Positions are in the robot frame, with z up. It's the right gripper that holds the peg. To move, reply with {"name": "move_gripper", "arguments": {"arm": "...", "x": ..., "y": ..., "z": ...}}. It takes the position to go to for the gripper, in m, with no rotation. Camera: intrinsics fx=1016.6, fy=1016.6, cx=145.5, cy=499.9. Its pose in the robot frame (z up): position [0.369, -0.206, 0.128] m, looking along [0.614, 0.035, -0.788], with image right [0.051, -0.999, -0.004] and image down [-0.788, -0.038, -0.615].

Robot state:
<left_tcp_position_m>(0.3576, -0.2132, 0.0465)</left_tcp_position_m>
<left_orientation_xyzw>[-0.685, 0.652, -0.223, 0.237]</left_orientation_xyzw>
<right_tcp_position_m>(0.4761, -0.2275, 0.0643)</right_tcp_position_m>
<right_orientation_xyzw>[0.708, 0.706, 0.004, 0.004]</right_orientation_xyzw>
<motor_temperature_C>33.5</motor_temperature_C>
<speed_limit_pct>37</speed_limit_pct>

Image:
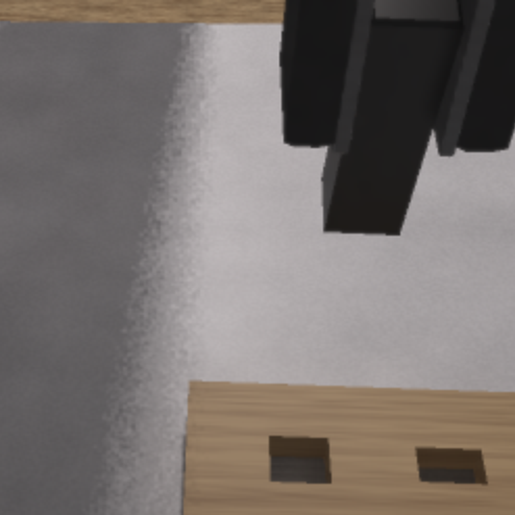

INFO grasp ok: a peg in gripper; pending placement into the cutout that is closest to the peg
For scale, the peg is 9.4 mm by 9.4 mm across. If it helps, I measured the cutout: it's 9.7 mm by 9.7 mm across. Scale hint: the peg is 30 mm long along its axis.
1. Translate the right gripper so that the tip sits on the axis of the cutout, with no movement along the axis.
{"name": "move_gripper", "arguments": {"arm": "right", "x": 0.4727, "y": -0.2251, "z": 0.0643}}
